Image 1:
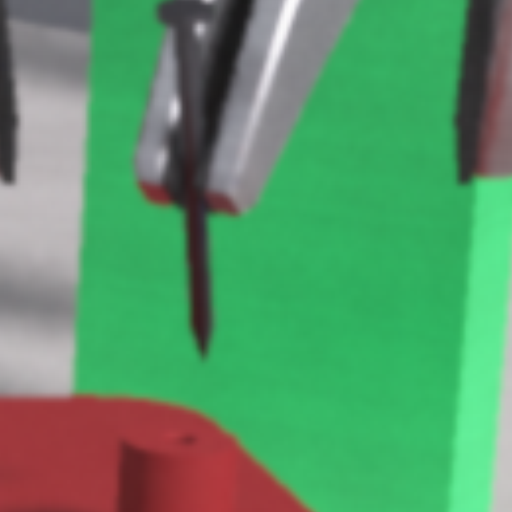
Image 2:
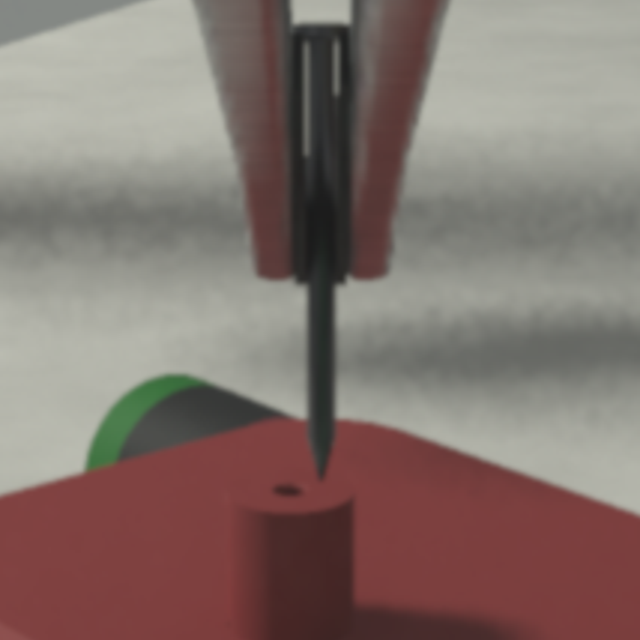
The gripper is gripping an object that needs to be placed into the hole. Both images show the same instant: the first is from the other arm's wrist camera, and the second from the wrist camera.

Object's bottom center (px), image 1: (204, 360)
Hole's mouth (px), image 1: (179, 438)
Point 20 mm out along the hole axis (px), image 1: (194, 207)
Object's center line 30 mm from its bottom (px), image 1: (186, 44)
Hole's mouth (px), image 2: (290, 489)
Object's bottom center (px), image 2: (321, 481)
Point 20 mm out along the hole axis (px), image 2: (289, 243)
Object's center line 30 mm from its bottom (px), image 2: (321, 73)
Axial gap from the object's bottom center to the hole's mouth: 0.44 cm
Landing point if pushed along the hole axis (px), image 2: (321, 536)
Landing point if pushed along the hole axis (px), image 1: (200, 408)

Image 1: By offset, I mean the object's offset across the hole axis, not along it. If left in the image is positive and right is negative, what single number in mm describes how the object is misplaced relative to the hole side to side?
-1.7 mm

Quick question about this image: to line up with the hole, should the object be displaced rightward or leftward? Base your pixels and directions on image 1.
It should be displaced leftward.

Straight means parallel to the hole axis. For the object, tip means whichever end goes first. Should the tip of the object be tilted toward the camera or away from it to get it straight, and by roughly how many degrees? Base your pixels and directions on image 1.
Toward the camera, 14°

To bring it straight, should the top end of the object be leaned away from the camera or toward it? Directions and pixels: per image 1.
Lean it 14 degrees away from the camera.

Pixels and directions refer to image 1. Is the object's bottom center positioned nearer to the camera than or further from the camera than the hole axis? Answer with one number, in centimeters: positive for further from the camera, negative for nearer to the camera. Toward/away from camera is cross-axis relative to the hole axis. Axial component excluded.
1.00

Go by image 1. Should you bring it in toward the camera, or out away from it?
In toward the camera

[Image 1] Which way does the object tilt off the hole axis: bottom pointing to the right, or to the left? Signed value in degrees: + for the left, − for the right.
-6

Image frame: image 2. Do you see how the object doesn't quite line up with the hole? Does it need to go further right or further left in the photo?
It needs to go further left.

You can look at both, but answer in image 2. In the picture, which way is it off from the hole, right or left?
right

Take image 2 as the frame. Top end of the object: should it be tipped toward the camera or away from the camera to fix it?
toward

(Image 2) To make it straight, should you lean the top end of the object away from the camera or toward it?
toward
